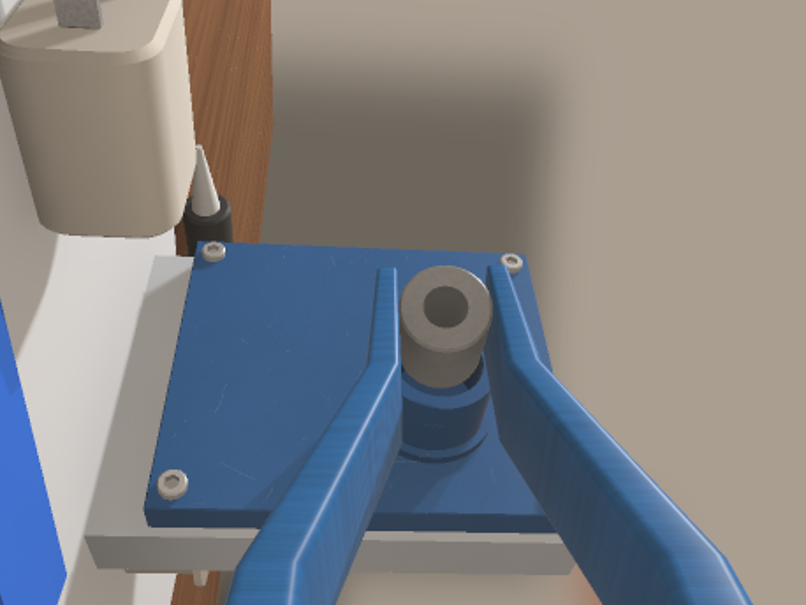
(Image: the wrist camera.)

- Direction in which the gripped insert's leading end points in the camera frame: [0.03, 0.40, 0.91]
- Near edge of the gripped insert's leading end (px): (431,387)
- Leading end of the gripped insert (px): (439,348)
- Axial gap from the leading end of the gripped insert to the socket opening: 4.8 mm
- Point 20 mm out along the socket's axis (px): (451,300)
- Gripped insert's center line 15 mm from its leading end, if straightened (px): (449,302)
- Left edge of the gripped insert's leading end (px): (399,339)

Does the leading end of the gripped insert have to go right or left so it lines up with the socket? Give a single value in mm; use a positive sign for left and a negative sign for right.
-0.4
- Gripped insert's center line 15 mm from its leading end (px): (443,324)
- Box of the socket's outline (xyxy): [393, 325, 483, 396]
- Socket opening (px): (438,359)

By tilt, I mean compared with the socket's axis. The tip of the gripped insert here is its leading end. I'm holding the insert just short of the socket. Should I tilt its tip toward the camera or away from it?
Toward the camera.
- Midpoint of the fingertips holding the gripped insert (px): (440,307)
